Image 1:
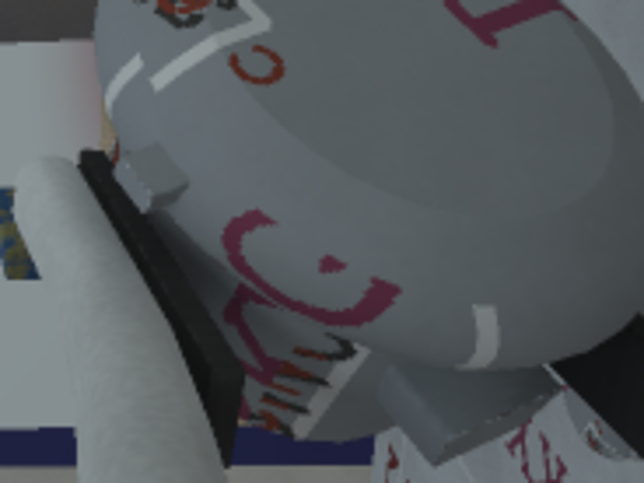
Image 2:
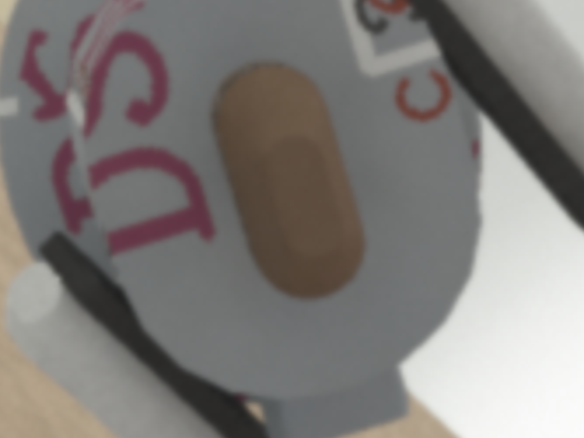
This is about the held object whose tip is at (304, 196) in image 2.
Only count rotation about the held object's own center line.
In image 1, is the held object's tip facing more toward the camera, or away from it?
Away
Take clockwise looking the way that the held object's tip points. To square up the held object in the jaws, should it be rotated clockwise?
Yes
